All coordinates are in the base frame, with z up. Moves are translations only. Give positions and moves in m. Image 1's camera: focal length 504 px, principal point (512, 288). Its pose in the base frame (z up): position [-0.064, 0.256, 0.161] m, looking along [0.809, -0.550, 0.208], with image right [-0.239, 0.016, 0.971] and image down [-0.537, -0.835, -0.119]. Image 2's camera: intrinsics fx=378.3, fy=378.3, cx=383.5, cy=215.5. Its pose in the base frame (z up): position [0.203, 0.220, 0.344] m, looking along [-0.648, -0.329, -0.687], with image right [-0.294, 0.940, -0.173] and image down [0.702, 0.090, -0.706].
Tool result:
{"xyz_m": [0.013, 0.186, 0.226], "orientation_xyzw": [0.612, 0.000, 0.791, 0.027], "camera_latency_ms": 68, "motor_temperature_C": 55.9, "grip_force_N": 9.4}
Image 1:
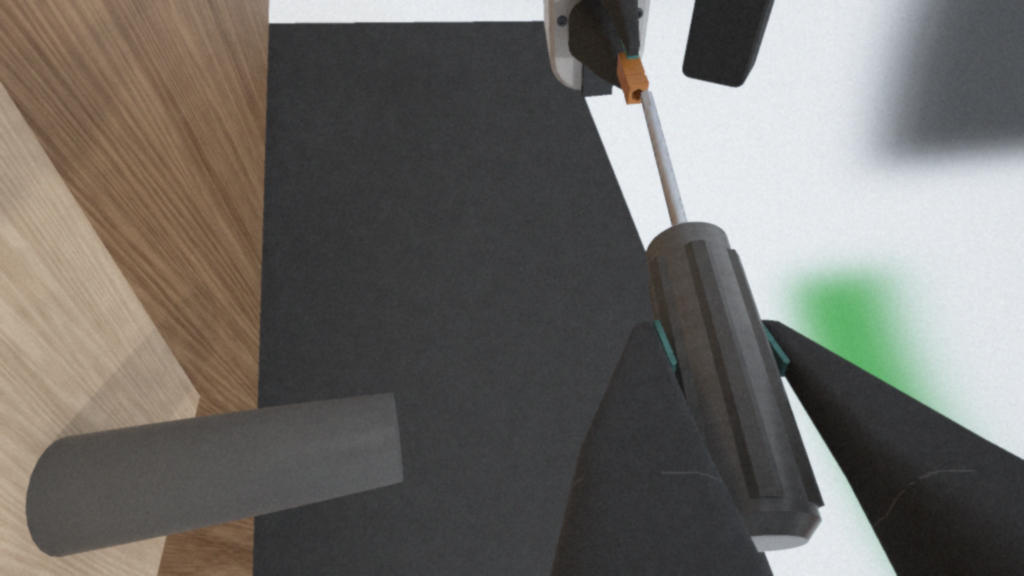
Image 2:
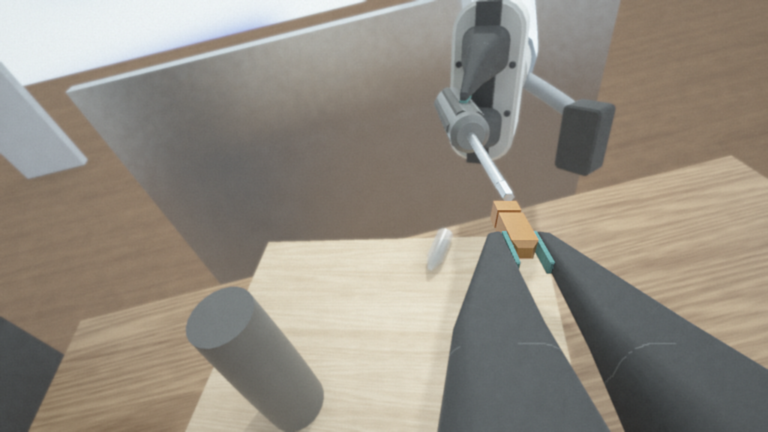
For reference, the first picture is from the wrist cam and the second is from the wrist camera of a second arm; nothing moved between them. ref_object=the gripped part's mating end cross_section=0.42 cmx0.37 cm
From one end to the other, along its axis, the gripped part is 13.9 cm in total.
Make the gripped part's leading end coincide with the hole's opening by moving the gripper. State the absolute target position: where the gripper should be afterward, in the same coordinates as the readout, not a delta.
[0.020, 0.185, 0.226]
